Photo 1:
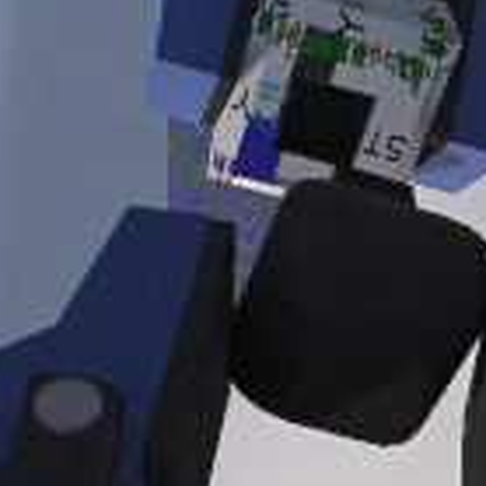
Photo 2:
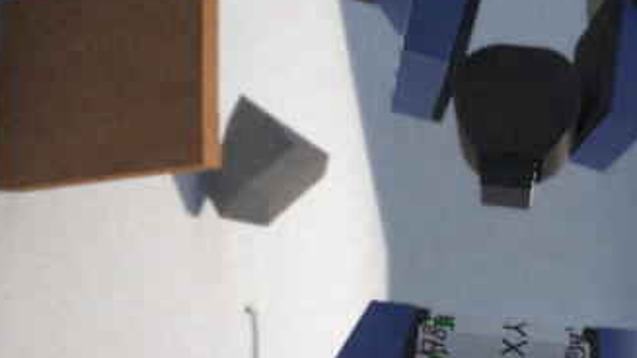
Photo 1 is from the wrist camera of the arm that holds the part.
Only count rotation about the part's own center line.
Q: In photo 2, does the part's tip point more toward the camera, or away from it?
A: Toward

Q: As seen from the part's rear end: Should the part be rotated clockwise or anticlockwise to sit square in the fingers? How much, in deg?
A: 16 degrees anticlockwise
